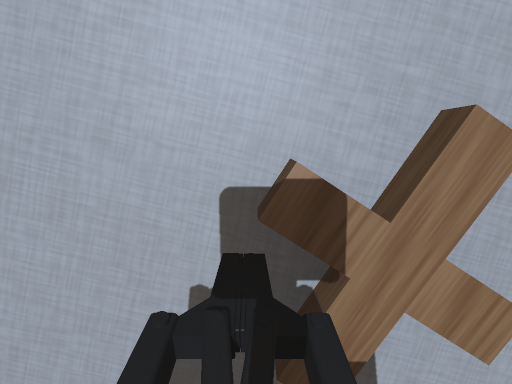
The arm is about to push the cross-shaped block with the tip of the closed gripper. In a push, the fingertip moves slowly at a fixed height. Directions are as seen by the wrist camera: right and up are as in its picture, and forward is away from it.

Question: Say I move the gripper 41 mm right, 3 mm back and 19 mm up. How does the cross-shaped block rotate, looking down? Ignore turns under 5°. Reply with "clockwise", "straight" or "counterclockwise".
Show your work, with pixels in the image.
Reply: The push goes from [243, 263] to [358, 210].
In the image, it goes mostly right.
The center of mass is at [386, 258]. Projected to the push's height, it's at [391, 263].
The push's line passes above the center of mass.
Pushing right, above the center of mass, turns it clockwise.
Answer: clockwise
